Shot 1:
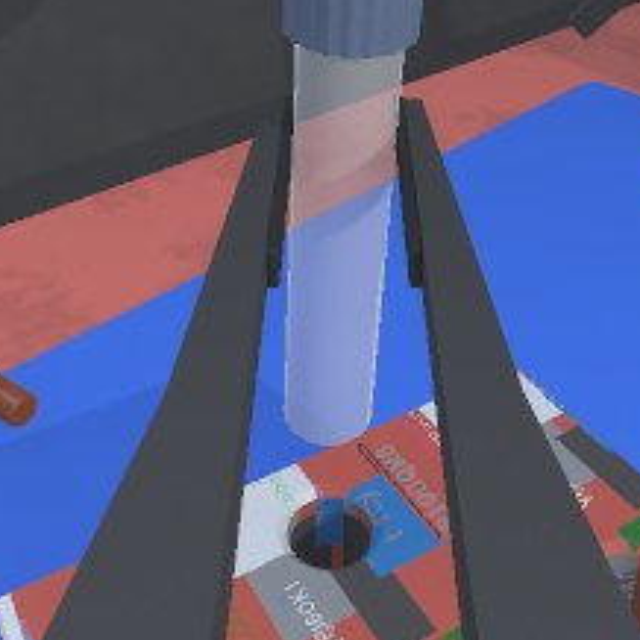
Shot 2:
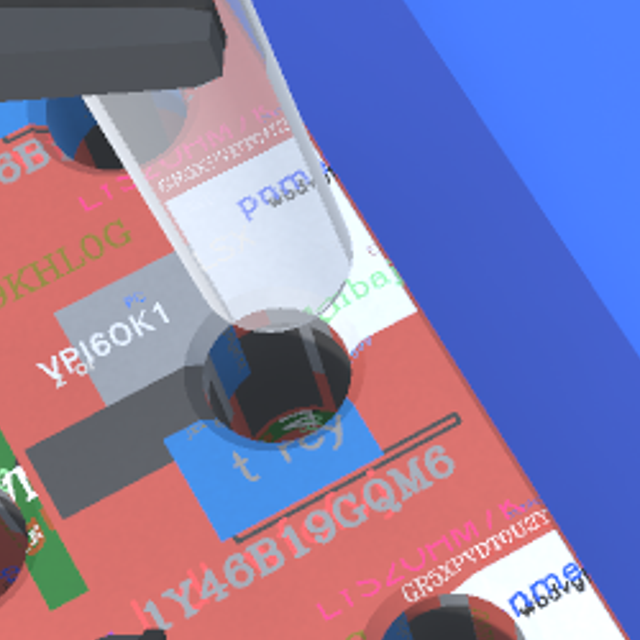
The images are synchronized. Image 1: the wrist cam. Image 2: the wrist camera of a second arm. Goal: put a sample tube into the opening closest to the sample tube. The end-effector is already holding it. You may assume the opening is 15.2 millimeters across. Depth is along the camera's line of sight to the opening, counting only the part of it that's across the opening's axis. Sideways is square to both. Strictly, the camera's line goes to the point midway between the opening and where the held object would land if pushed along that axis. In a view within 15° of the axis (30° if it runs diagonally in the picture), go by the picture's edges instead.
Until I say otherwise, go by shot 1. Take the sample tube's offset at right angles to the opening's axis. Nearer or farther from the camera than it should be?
farther
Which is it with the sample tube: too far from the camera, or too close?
Too far from the camera, 4 mm.
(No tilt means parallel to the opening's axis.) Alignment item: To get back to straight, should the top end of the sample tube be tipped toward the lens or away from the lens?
The top end should be tipped 3.6° away from the lens.
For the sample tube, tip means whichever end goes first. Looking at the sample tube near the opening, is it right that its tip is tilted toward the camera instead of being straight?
No
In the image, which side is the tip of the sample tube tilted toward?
Left
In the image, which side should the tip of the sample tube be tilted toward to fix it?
Right
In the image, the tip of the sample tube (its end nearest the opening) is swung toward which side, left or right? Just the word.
left
